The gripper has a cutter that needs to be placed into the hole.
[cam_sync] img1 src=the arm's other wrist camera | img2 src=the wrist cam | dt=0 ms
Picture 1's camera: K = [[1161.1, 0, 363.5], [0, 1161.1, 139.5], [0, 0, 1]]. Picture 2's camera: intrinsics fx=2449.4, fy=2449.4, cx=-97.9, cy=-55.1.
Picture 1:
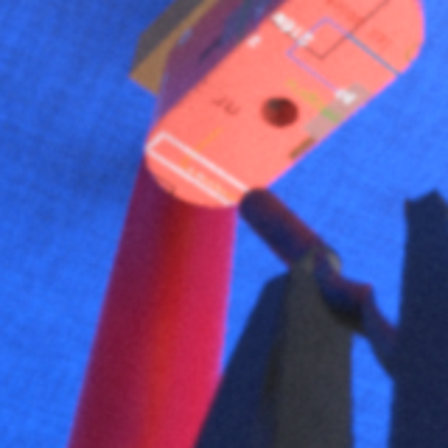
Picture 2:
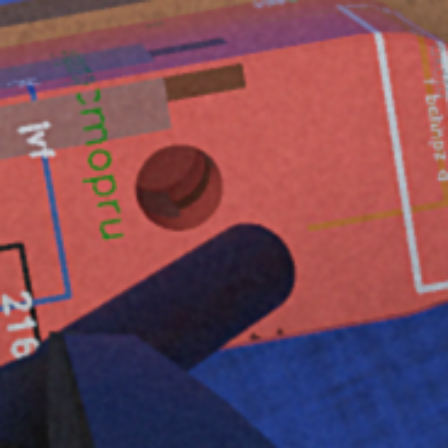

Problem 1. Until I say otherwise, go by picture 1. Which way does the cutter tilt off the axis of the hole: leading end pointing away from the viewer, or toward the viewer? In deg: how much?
away, 25 deg

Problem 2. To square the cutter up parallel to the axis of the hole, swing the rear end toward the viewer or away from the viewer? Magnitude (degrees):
away, 25 deg

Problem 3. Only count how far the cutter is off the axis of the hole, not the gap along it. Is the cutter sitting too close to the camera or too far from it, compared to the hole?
Too far

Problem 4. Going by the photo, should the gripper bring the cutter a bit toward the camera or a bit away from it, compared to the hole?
A bit toward the camera, 1.1 mm.

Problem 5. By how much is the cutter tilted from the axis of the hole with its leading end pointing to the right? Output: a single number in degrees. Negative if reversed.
-20

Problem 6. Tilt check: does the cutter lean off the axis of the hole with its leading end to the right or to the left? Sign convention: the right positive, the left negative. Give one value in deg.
-20
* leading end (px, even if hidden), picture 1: (256, 204)
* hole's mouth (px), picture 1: (279, 112)
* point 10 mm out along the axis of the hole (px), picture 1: (276, 150)
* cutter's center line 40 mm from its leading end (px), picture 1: (359, 308)
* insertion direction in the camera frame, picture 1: [0.00, -0.63, 0.78]
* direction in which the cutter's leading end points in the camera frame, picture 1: [-0.39, -0.26, 0.88]
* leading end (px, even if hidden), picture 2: (255, 265)
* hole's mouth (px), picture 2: (179, 187)
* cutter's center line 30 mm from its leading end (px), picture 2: (50, 399)
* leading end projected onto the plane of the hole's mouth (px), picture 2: (209, 196)
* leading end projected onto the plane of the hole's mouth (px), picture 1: (266, 116)

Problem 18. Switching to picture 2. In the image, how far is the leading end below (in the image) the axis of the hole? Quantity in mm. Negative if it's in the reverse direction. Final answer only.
0.7

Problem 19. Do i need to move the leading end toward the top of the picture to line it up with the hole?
yes
